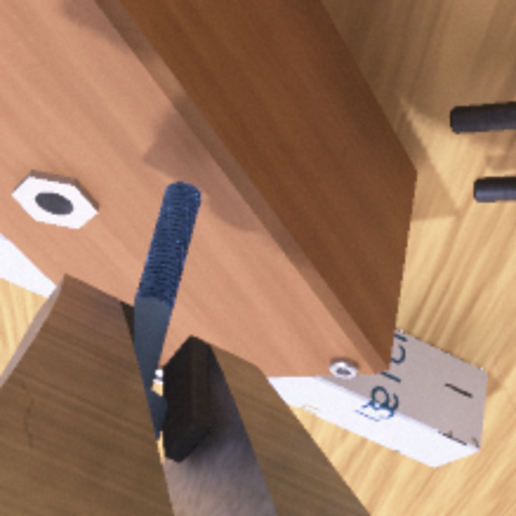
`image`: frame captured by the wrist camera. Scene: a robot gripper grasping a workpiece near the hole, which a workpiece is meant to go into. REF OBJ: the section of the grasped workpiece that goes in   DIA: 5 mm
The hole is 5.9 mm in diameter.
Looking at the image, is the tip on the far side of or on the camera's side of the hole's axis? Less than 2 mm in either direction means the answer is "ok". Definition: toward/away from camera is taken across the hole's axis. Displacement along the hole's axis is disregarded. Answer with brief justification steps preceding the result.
Tip at (184, 192), hole at (54, 203)
Gap along the axis ≈ 2.9 mm
Pushed straight in, it lands at (188, 174)
Its miss has a component of 67.2 px towards the camera
Scale that way ≈ 3.92 px/mm
Offset = 67.2 / 3.92 = 17.1 mm
Answer: Camera's side
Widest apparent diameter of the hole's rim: 41 px
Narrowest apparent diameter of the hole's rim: 21 px
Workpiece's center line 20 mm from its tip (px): (148, 324)
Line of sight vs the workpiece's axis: 56°
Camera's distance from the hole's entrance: 16.7 cm
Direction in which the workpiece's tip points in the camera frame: [0.23, -0.82, 0.52]
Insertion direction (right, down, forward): [0.23, -0.82, 0.52]
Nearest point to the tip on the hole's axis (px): (48, 219)
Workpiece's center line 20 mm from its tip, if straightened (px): (148, 324)
